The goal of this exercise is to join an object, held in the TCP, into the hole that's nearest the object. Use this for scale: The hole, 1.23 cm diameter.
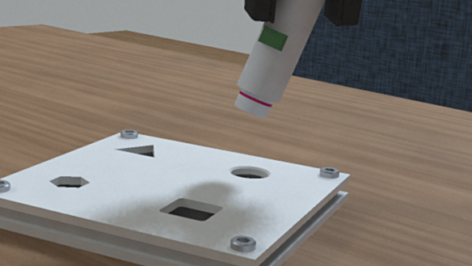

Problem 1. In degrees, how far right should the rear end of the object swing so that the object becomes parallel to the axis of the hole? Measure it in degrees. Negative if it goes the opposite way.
-19
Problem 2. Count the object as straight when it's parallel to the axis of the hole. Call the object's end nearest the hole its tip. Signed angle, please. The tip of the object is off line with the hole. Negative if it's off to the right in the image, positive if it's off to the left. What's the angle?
19°
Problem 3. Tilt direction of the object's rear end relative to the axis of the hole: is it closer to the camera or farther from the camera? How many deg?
6° farther
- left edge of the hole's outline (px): (230, 170)
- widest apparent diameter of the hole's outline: 38 px
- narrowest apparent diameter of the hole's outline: 11 px
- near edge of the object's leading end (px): (250, 113)
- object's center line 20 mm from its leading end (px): (275, 53)
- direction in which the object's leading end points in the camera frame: [-0.40, 0.91, 0.11]
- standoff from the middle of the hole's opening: 20 mm
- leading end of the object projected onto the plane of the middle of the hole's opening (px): (244, 173)
